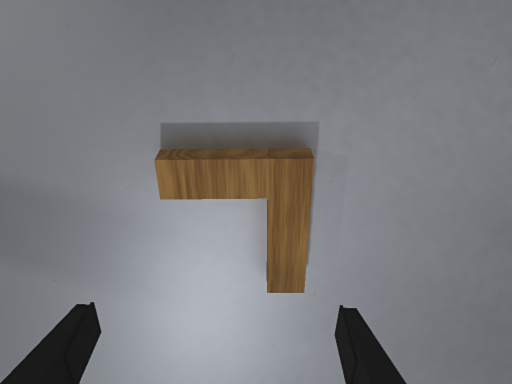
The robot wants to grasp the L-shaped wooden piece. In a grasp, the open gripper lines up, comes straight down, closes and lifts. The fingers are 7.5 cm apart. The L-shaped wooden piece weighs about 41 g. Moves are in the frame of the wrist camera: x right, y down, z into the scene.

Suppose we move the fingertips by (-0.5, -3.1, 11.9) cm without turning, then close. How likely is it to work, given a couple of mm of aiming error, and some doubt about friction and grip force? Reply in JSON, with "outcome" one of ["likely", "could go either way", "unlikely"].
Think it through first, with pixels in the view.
Open fingertips: (170, 204) and (288, 206)
Their height above the table: 0.7 cm
Way in: a finger hits the L-shaped wooden piece at (291, 204).
Answer: {"outcome": "unlikely"}

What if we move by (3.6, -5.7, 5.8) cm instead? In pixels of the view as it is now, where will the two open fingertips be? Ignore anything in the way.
(228, 154) and (387, 157)
